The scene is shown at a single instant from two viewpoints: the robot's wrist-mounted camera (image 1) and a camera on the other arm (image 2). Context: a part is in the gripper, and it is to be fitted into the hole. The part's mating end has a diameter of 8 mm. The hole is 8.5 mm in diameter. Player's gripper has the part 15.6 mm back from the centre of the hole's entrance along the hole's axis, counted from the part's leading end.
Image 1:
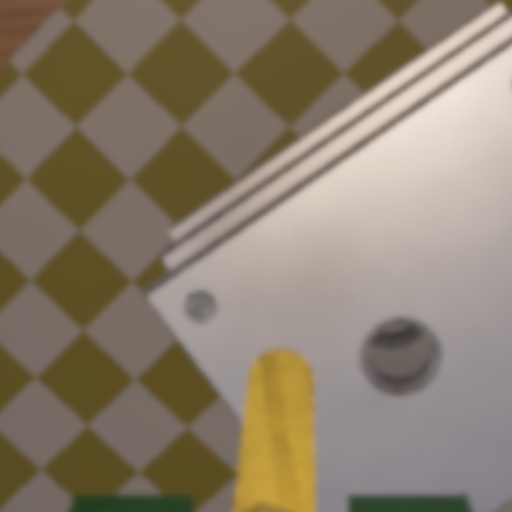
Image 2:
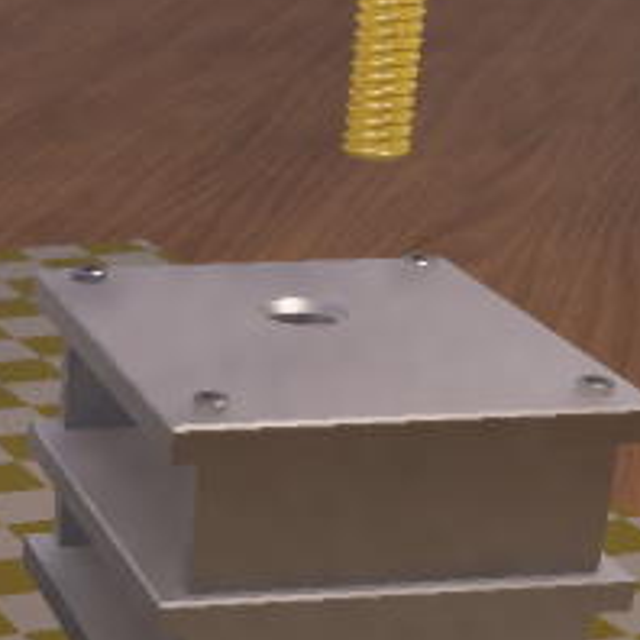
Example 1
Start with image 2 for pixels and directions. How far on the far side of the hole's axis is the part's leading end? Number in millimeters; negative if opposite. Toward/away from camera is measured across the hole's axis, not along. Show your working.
Image 2: leading end at [375, 153], hole at [302, 312]
Image 1: leading end at [281, 377], hole at [400, 357]
Let g be the gap along the axis, d the offset away from image 2's camera, and s the offset to the right in image 2
s ≈ 6.5 mm
In image 2 it looks 18.8 mm out along the axis: 0.97 g + 0.26 d = 18.8
In image 1 it looks -14.5 mm across the axis (right is positive): -1.0 d - 0.03 s = -14.5
Solving: g = 15.5 mm, d = 14.3 mm
Answer: 14.3

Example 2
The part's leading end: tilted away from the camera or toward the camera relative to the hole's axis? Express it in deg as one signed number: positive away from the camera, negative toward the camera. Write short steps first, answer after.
Leading end at [375, 153]
10 mm back along its center line: [384, 65]
If it were straight, that would be at [384, 65]
The difference has a component of 0.0 px away from the camera
At about 1.51 px/mm, that's 0.0 / 1.51 = 0.0 mm
Its back end leans asin(0.0 / 10) = 0° that way
Answer: 0
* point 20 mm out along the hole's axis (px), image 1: [412, 412]
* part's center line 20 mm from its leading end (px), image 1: [277, 442]
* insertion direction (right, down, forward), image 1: [0.02, -0.21, 0.98]
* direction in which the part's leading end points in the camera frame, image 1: [0.02, -0.21, 0.98]
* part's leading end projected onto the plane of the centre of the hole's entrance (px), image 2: [361, 283]
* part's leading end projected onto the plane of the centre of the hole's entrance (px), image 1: [283, 337]
